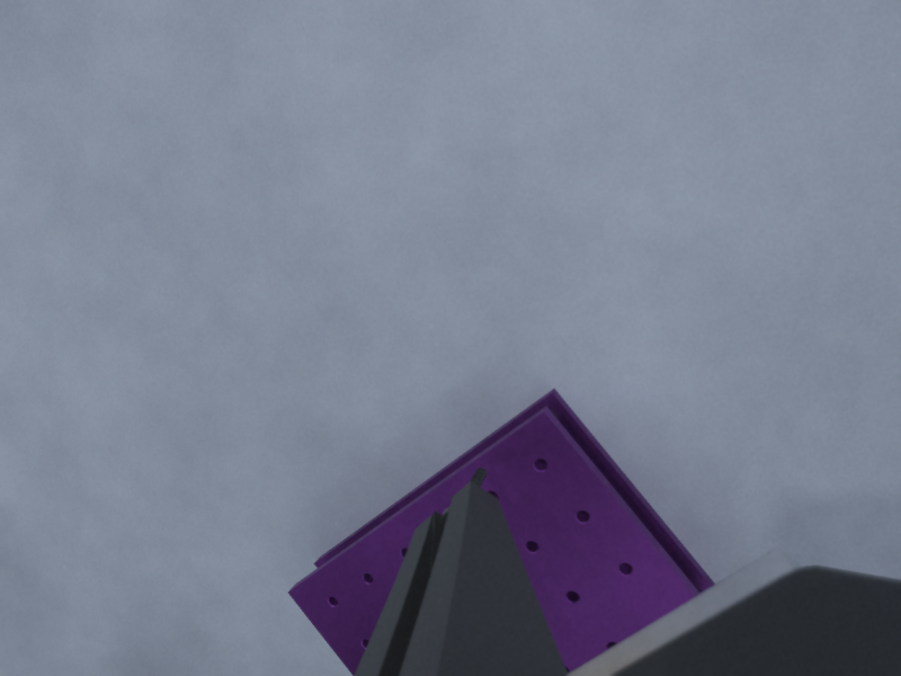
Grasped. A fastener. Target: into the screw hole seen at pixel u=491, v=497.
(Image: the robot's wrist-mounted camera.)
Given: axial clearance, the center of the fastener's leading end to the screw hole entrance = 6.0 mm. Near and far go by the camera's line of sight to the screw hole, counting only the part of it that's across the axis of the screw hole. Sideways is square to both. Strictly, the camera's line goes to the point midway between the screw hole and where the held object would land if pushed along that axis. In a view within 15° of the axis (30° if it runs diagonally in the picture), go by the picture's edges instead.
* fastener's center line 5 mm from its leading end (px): [476, 481]
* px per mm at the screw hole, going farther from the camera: 3.1
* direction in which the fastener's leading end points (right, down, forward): [0.31, -0.21, 0.93]
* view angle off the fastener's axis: 30°
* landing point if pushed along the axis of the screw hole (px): [487, 462]
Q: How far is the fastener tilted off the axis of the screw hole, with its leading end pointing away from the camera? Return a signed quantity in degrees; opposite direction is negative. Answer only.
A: 0
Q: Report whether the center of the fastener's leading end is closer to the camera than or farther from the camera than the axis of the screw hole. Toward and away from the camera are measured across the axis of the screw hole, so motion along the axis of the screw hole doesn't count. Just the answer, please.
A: closer
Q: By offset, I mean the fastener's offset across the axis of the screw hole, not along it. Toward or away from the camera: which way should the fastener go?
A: Away from the camera
